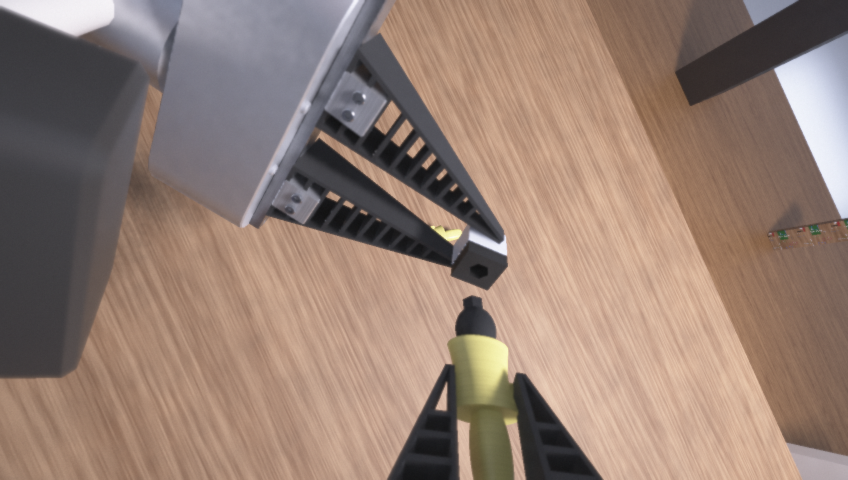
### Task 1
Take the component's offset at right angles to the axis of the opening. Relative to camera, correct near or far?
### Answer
Near
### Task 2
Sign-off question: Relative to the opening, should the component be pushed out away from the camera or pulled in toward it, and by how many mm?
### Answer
In toward the camera, 6 mm
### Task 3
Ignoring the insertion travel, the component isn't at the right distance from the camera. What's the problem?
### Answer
It's too far from the camera.
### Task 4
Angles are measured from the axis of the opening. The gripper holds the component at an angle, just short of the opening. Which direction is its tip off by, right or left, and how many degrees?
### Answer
Left, 6.9 degrees
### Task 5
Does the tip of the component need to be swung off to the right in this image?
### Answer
Yes.
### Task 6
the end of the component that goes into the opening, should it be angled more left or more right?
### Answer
right
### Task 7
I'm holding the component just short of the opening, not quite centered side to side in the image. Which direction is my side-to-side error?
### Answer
Leftward.
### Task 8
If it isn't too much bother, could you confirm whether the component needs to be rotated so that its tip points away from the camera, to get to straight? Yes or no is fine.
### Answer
Yes
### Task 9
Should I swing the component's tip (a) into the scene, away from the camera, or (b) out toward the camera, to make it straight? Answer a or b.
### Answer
a
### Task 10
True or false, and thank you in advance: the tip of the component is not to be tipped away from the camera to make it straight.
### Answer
False
